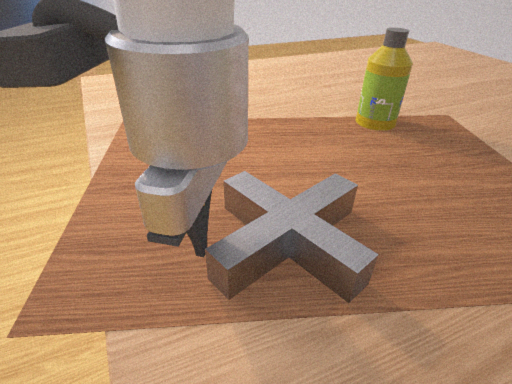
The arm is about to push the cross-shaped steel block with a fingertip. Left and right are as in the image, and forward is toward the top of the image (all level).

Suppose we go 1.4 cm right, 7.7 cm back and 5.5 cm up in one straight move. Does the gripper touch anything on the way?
Yes
